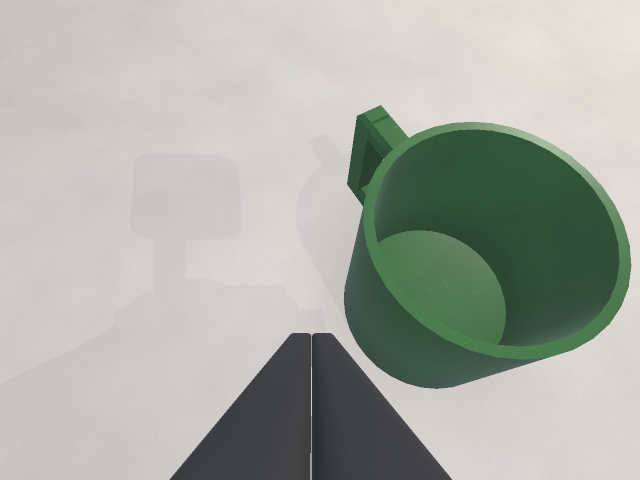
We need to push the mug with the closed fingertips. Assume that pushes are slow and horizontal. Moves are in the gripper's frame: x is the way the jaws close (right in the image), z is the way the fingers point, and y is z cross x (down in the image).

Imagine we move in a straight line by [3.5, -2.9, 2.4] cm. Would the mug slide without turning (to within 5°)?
No
